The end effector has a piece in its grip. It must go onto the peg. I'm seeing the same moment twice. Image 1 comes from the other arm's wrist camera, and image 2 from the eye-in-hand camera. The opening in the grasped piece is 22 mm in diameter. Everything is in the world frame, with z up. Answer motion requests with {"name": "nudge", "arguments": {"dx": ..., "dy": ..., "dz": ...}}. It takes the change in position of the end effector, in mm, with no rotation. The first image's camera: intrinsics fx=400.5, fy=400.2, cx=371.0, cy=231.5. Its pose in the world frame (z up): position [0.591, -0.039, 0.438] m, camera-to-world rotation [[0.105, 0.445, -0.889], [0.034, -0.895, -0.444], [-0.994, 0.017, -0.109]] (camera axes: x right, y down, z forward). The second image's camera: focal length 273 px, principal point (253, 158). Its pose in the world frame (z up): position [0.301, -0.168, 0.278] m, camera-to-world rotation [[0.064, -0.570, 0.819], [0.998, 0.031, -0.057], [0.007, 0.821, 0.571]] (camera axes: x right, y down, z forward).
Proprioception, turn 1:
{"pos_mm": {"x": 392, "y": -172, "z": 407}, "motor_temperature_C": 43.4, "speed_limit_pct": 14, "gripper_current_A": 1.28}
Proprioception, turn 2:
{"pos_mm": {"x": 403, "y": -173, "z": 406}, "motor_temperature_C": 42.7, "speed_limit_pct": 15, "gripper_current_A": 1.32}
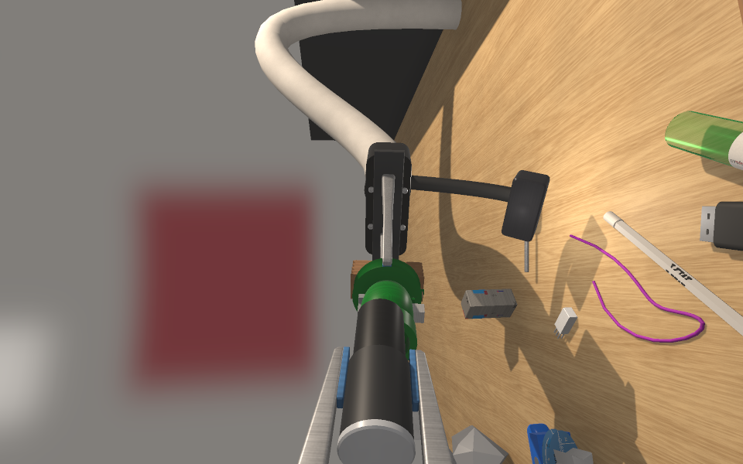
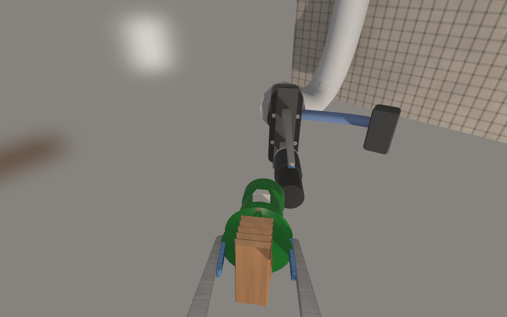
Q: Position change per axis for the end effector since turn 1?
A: {"x": 11, "y": -1, "z": -1}
